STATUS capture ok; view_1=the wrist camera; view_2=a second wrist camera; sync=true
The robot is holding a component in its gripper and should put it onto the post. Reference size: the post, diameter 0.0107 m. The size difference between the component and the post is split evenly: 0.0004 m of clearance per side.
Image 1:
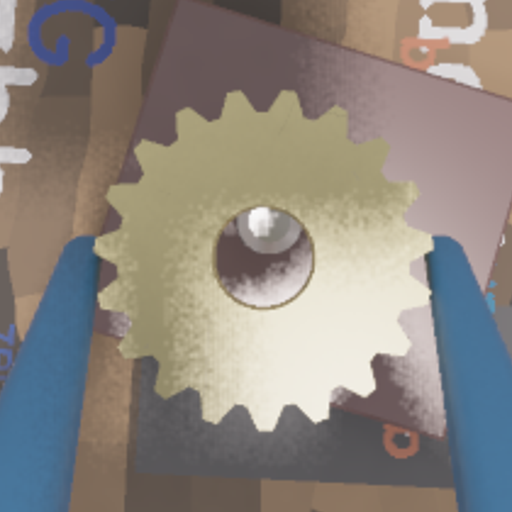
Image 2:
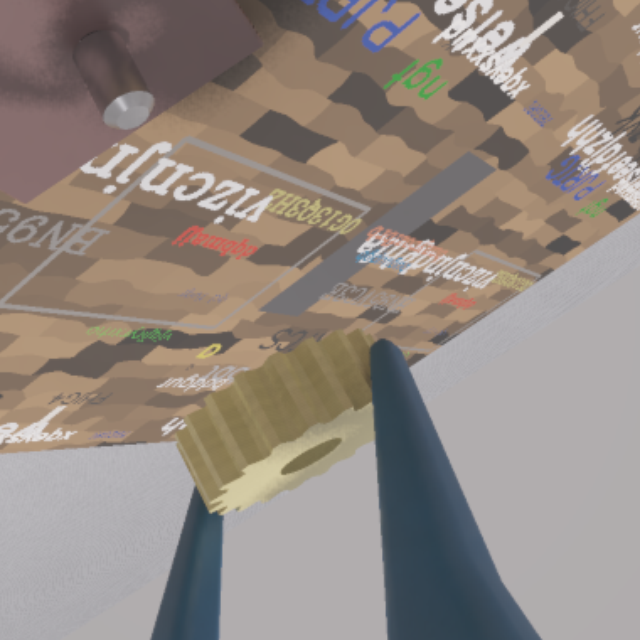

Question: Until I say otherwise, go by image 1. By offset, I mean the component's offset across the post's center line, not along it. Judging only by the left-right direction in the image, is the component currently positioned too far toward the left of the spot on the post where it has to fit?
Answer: Yes

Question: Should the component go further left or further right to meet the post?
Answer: right

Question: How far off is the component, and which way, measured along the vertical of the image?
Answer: 5.2 mm toward the bottom

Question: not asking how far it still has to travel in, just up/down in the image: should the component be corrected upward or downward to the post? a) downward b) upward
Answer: b

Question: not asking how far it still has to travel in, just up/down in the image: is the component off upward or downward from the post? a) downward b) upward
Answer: a

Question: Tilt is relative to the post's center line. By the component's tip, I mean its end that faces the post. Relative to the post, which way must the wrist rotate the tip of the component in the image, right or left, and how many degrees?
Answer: Left, 1.7 degrees
